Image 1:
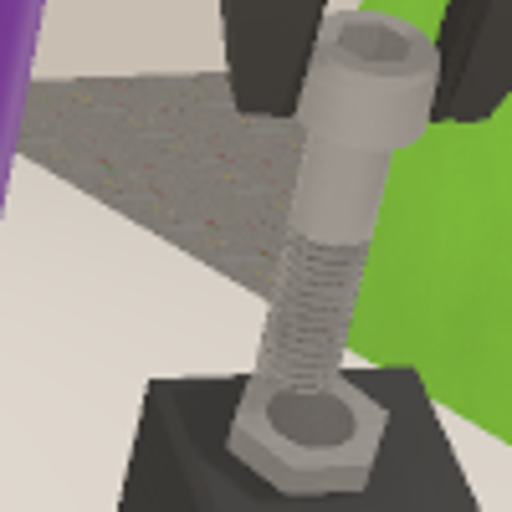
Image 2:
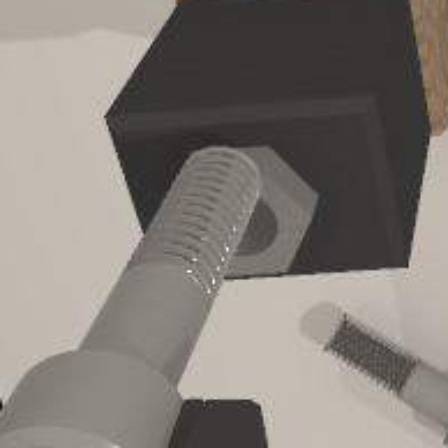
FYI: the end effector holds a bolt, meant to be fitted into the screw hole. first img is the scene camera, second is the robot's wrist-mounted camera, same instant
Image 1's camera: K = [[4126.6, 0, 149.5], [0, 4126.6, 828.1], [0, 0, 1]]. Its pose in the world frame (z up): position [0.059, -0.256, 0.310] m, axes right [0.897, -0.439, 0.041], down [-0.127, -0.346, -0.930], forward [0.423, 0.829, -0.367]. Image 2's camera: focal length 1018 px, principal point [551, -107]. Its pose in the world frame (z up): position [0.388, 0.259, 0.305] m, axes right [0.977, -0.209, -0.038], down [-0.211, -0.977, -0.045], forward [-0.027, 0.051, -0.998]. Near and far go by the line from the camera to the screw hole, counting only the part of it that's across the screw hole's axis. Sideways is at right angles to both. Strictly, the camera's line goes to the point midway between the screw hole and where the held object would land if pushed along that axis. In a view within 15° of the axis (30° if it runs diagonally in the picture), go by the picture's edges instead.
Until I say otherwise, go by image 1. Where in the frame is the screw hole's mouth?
[311, 417]
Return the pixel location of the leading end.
[296, 370]
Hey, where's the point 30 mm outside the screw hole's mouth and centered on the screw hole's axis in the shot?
[358, 251]
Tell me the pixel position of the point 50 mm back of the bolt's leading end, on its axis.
[368, 65]
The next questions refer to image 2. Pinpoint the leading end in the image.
[223, 179]
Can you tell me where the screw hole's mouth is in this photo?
[235, 224]
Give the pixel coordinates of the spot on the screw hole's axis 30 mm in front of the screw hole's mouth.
[165, 398]
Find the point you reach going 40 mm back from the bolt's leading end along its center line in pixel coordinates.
[112, 399]
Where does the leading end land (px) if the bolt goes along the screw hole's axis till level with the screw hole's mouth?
[224, 176]
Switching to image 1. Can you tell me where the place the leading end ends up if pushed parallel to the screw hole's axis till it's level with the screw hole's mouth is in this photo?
[295, 374]
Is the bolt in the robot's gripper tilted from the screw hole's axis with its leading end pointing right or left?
right
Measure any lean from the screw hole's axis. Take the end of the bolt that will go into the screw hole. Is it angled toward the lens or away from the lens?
Toward the lens
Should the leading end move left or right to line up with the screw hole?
right
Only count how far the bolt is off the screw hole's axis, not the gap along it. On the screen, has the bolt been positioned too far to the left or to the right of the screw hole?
It has been positioned too far to the left.
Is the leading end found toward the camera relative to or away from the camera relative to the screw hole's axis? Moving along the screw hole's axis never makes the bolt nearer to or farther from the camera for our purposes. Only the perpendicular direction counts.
away
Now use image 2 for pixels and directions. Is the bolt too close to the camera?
Yes.
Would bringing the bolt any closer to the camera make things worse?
Yes
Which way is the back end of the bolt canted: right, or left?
It's canted left.
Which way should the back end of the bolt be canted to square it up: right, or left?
It should be canted right.
